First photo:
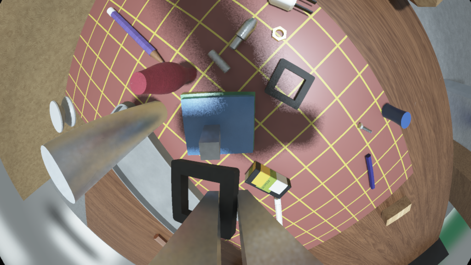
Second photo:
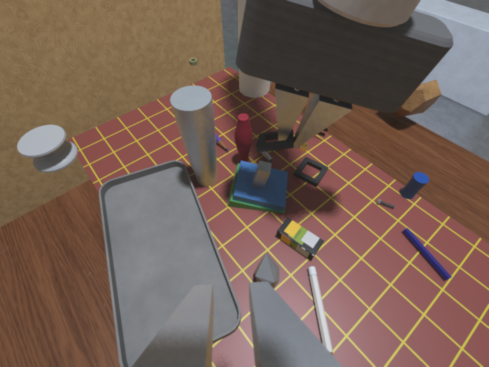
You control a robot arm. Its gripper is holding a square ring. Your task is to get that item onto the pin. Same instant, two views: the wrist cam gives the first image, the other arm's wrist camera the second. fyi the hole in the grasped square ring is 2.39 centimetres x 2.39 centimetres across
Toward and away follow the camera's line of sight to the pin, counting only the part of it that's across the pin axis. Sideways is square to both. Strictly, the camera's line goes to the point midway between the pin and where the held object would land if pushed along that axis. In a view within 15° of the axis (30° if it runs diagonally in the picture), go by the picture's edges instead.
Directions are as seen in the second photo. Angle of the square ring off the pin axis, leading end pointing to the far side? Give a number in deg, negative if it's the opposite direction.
-19
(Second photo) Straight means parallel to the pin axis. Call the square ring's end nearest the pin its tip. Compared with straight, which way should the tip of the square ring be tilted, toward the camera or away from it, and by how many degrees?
Away from the camera, 19°
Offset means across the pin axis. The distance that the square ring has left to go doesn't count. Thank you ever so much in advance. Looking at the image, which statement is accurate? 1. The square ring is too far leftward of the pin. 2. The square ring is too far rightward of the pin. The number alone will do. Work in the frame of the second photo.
2
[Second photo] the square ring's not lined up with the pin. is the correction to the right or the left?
to the left
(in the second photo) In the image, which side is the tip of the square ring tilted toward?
Right
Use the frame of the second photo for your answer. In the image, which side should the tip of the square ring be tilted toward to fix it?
Left
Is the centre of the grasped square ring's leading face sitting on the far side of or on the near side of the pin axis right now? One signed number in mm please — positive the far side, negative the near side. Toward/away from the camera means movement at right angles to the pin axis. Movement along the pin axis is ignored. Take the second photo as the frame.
-3
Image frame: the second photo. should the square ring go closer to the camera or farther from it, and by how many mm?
farther from the camera, 3 mm
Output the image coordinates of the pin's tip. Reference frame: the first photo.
x=209, y=151
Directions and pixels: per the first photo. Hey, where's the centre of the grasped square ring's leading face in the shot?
x=205, y=196
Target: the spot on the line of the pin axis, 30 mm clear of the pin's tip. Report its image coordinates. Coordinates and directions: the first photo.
x=206, y=174
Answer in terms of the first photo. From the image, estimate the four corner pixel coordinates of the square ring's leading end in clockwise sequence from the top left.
x=179, y=158, x=240, y=168, x=235, y=234, x=180, y=215
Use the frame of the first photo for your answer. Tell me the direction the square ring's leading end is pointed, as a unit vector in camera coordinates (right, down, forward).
[0.37, 0.04, 0.93]
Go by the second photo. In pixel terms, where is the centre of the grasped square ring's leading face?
x=276, y=143
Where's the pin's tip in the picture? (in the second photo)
x=265, y=166
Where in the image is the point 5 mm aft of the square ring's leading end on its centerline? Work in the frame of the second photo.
x=275, y=138
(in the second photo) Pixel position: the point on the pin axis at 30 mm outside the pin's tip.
x=271, y=150
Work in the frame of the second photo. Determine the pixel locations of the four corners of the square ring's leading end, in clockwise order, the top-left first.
x=260, y=139, x=293, y=134, x=293, y=148, x=256, y=152
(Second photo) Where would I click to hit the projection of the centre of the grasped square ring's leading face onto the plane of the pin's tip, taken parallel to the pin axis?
x=265, y=168
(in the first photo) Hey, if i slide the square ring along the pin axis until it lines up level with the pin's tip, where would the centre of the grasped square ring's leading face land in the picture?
x=210, y=155
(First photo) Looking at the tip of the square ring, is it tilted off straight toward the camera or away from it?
Away
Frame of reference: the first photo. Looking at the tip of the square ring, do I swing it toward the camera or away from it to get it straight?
Toward
